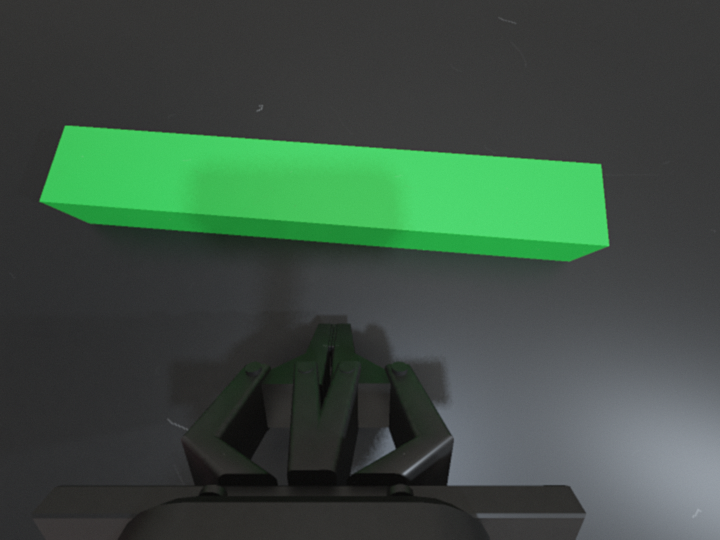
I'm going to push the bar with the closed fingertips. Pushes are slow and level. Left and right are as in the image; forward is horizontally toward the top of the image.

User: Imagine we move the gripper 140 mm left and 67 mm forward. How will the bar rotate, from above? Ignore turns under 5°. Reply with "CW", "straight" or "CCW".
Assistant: straight
